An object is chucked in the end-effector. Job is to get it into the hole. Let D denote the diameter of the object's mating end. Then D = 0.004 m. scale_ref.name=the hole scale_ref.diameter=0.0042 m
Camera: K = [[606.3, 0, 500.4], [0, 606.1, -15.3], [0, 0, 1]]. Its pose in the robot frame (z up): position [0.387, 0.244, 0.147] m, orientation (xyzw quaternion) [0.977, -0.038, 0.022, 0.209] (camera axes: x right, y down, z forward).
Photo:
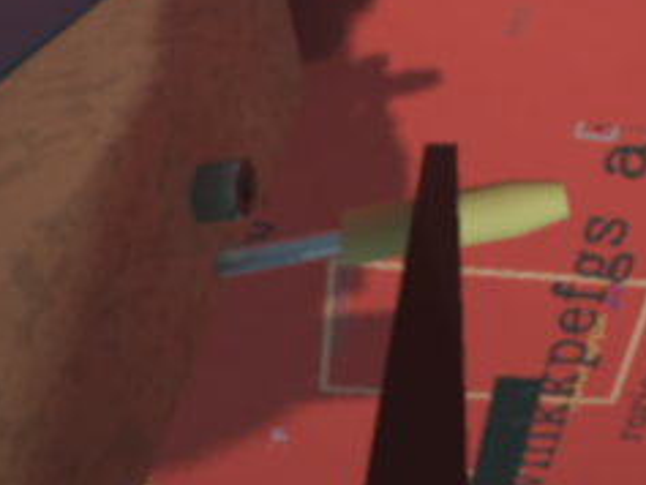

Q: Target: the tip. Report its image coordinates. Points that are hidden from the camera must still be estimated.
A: [220, 261]

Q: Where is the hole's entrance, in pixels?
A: [246, 187]

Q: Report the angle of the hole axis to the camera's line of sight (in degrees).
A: 69 degrees

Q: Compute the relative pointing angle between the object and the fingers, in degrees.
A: 91 degrees

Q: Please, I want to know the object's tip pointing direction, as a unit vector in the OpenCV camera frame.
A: [-0.98, 0.19, 0.01]

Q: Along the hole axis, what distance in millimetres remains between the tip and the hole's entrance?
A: 3.2 mm

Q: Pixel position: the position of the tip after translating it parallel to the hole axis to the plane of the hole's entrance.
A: [197, 263]

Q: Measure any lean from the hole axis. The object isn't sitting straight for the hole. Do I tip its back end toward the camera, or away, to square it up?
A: Away

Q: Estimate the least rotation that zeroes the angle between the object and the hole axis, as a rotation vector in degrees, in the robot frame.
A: [0, 0, -7]

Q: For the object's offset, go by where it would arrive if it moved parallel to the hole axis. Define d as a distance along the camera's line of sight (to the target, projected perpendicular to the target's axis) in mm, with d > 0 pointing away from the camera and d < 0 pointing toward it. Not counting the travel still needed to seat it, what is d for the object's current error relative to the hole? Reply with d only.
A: -15.5

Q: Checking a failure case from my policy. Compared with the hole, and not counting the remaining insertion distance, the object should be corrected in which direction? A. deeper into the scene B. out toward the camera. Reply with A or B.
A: A

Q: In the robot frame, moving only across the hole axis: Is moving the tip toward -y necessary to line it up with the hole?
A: Yes

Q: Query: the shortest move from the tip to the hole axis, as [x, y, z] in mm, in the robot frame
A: [0.0, -3.3, -18.3]

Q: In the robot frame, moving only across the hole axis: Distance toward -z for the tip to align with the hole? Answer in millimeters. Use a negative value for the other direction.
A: 18.3

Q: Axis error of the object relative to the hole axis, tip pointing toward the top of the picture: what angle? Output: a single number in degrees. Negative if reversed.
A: -5

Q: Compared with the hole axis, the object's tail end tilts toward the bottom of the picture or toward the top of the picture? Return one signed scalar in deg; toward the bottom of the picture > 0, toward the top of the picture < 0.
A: -5
